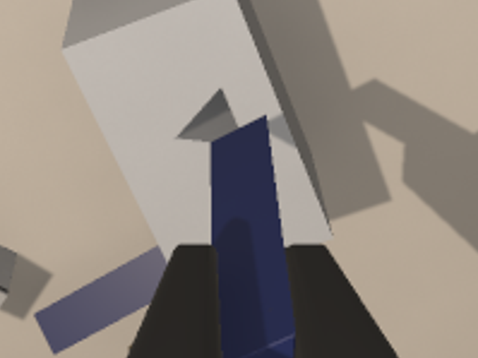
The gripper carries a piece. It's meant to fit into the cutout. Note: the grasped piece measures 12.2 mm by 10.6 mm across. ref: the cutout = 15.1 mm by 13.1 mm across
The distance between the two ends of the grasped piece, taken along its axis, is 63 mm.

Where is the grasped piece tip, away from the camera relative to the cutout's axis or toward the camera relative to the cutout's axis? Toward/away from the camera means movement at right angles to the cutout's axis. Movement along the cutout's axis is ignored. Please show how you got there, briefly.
Tip at [246, 142], cutout at [214, 125]
Gap along the axis ≈ 17.9 mm
Pushed straight in, it lands at [240, 98]
Its miss has a component of 23.4 px toward the camera
Scale that way ≈ 4.22 px/mm
Offset = 23.4 / 4.22 = 5.5 mm
=> toward
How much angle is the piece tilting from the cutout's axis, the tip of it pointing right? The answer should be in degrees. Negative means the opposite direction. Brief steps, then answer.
Tip at [246, 142]
50 mm back along its center line: [261, 307]
If it were straight, that would be at [271, 314]
The difference has a component of 9.5 px left
At about 6.89 px/mm, that's 9.5 / 6.89 = 1.4 mm
Its tail end leans asin(1.4 / 50) = 2° that way, so its tip points right
=> 2
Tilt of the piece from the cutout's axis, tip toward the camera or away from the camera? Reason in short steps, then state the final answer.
Tip at [246, 142]
50 mm back along its center line: [261, 307]
If it were straight, that would be at [271, 314]
The difference has a component of 7.8 px toward the camera
At about 5.48 px/mm, that's 7.8 / 5.48 = 1.4 mm
Its tail end leans asin(1.4 / 50) = 2° that way, so its tip points away from the camera
=> away
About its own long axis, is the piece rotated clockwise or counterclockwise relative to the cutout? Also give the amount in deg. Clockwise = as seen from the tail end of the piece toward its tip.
22 degrees clockwise
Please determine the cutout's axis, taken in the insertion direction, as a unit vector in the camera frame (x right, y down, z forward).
[-0.02, -0.42, 0.91]
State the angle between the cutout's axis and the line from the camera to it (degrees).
29
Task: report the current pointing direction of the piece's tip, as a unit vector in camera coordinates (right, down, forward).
[0.01, -0.40, 0.92]
